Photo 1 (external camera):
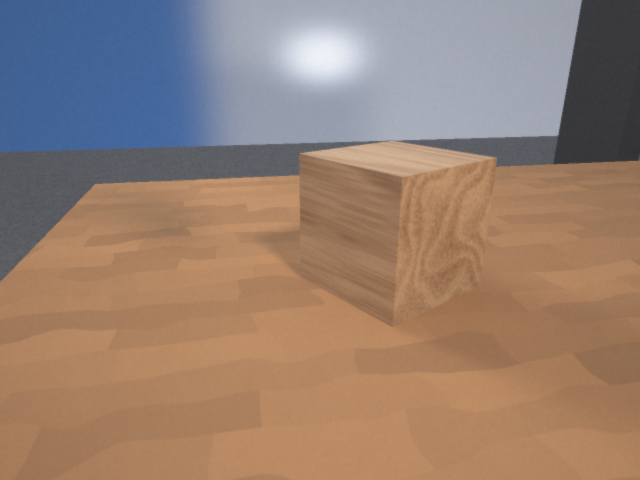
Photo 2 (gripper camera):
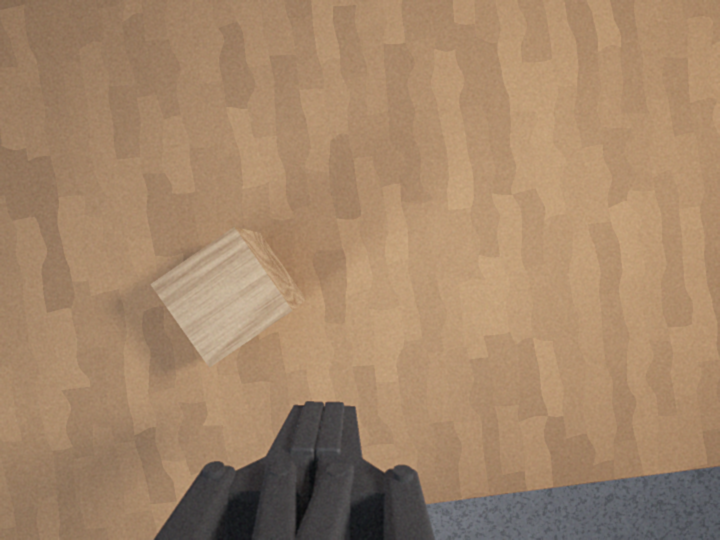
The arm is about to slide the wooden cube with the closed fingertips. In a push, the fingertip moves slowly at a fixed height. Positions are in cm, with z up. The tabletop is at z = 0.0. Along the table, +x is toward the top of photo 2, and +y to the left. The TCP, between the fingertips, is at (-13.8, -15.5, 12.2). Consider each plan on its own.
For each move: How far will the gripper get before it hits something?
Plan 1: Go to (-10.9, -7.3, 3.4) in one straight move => About 9.8 cm
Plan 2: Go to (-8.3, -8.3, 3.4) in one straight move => About 10.0 cm
